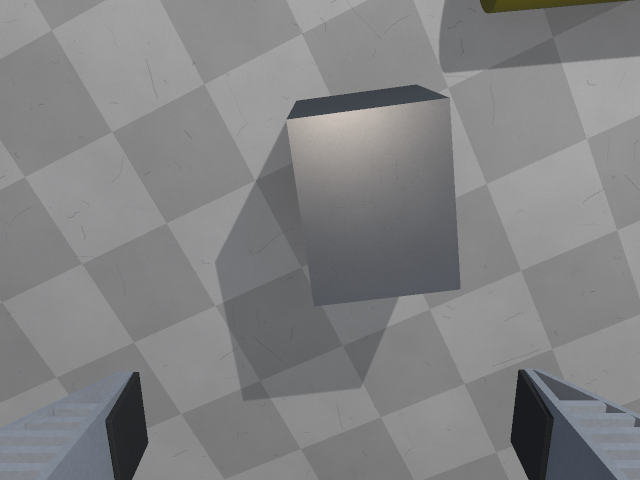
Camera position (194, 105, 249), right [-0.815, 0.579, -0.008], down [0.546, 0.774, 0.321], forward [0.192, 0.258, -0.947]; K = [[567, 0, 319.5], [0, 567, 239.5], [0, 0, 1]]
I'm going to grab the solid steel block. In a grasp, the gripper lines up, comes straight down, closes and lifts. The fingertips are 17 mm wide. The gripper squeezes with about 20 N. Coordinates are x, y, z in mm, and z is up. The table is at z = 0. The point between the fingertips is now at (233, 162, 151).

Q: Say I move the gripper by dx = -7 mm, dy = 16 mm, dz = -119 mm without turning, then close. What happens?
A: It swings in the fingers, since they grip too far from its center of mass.

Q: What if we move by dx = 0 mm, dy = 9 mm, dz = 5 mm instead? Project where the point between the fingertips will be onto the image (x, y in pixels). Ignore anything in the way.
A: (354, 455)

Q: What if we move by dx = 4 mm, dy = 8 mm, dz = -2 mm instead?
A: (332, 438)
